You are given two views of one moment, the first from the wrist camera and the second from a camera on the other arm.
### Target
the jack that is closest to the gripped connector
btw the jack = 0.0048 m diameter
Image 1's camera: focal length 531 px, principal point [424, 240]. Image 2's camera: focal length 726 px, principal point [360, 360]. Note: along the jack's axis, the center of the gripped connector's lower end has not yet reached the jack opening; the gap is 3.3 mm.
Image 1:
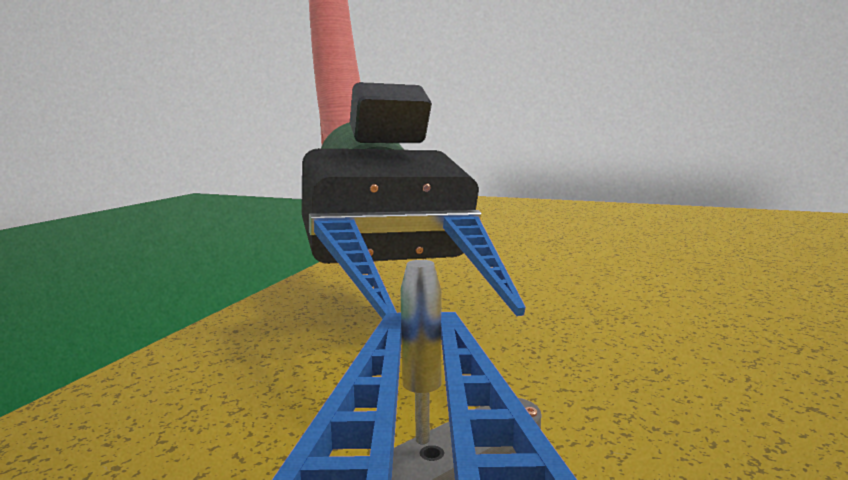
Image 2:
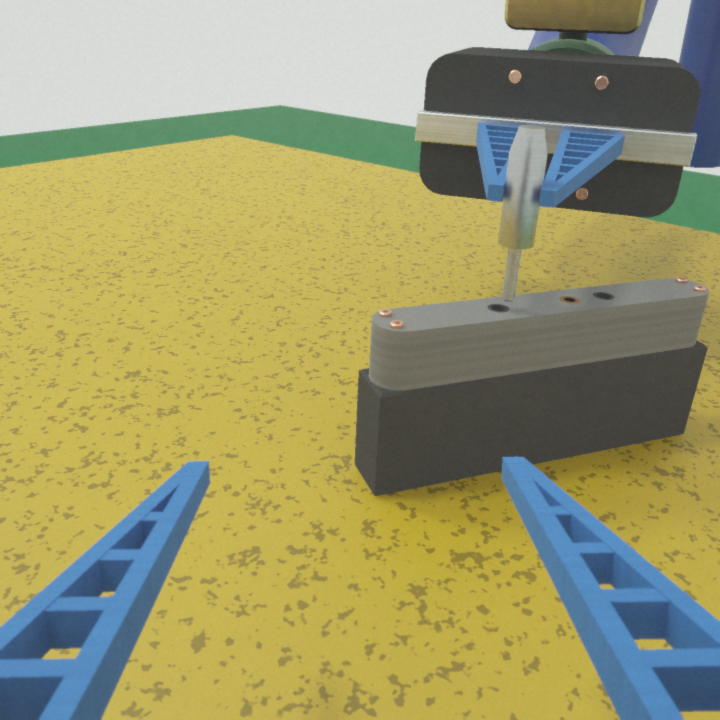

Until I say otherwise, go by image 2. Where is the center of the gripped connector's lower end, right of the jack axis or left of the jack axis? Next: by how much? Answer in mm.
Right, 2.5 mm
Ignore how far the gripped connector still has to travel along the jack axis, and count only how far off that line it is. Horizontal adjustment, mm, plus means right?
-2.5 mm
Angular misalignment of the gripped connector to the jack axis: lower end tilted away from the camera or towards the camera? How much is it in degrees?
0°
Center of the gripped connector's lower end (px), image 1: [422, 441]
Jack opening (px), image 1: [431, 453]
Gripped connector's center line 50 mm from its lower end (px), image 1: [420, 269]
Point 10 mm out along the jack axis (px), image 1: [431, 421]
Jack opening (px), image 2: [498, 308]
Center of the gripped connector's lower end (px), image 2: [507, 300]
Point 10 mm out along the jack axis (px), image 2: [502, 278]
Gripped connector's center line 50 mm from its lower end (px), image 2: [531, 133]
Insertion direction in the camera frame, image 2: [-0.04, 0.89, 0.45]
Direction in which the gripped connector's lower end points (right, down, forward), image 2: [-0.04, 0.89, 0.45]
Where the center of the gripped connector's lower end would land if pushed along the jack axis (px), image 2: [506, 309]
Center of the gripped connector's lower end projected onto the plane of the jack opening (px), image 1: [422, 452]
